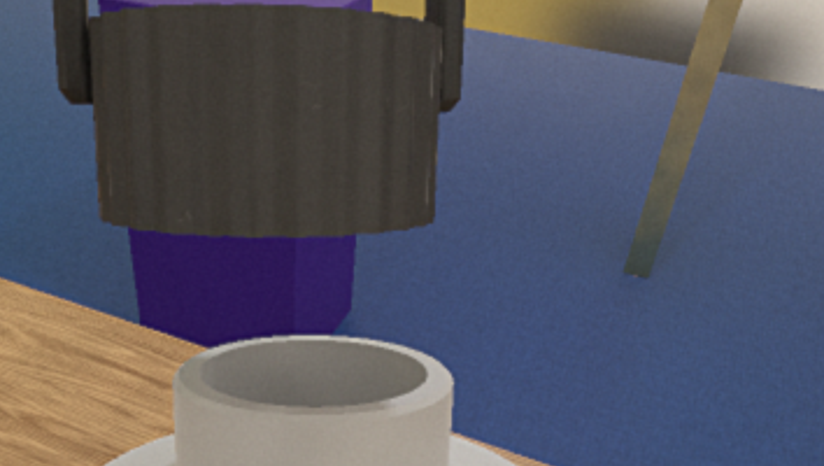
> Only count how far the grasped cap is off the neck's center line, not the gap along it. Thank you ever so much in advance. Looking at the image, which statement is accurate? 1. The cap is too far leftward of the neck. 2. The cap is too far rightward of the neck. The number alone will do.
1
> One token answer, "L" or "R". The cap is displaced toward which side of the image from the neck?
L
